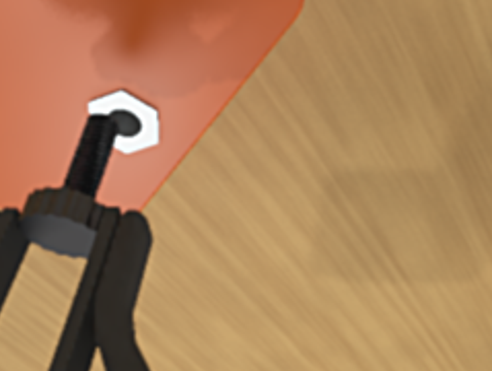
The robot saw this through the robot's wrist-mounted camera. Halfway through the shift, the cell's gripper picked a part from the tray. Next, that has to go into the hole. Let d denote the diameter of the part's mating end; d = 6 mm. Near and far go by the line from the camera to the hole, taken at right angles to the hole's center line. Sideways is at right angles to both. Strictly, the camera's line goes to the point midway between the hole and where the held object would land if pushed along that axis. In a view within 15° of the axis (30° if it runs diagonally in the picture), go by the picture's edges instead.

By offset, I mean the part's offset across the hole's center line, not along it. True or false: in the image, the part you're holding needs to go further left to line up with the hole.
False
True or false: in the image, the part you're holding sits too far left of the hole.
True
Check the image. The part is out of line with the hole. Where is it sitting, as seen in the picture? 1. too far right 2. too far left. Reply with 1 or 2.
2
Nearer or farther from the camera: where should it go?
farther
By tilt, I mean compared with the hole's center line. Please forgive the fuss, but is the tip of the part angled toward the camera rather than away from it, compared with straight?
Yes
